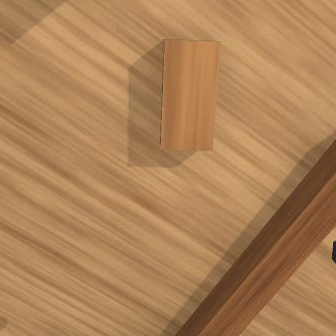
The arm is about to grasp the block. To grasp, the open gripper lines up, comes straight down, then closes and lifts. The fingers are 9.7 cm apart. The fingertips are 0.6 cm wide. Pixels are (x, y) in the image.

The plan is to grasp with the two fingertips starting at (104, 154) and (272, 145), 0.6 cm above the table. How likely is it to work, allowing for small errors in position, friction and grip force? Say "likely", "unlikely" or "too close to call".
too close to call
